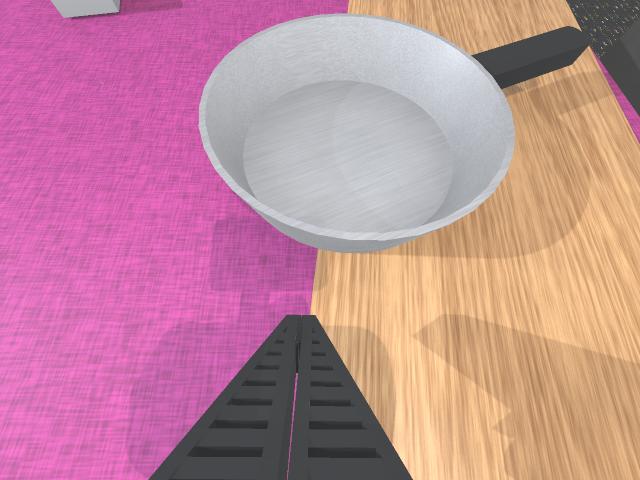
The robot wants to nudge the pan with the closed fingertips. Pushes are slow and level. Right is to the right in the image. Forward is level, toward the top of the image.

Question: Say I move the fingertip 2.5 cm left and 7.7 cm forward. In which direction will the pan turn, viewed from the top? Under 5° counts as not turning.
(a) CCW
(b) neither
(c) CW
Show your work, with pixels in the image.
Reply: The push goes from [301, 329] to [255, 167].
In the image, it goes mostly up.
The center of mass is at [357, 136]. Projected to the push's height, it's at [364, 105].
The push's line passes left of the center of mass.
Pushing up, left of the center of mass, turns it clockwise.
Answer: c

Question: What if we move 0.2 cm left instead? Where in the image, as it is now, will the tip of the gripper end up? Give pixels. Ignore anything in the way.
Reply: [296, 329]

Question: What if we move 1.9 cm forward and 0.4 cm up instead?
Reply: [302, 278]

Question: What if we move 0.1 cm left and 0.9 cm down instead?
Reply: [298, 330]
